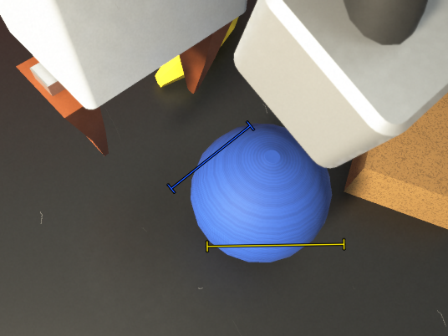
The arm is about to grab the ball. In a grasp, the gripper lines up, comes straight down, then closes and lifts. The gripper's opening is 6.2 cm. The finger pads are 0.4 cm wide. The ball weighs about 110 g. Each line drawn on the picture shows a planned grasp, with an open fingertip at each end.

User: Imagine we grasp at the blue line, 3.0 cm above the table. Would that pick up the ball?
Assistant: No.
